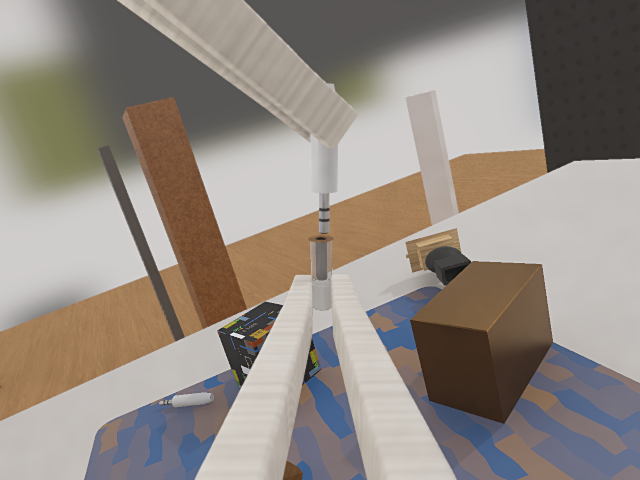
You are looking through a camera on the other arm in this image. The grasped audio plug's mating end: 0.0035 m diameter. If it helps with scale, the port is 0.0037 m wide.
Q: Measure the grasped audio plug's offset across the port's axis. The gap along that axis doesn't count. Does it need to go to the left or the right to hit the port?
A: left
